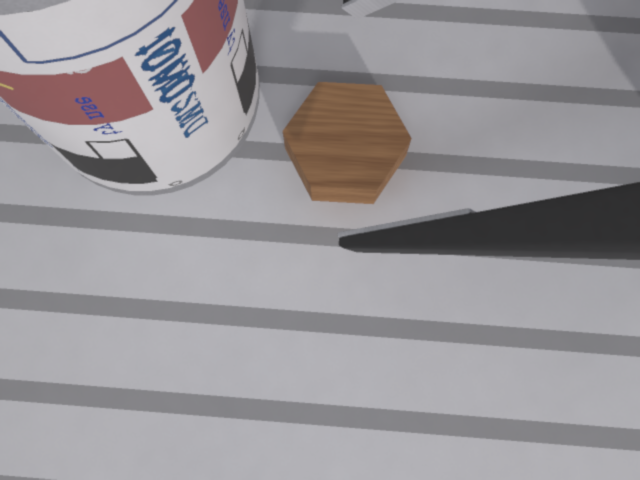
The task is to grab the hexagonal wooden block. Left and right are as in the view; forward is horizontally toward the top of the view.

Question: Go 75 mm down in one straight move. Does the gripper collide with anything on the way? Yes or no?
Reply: Yes
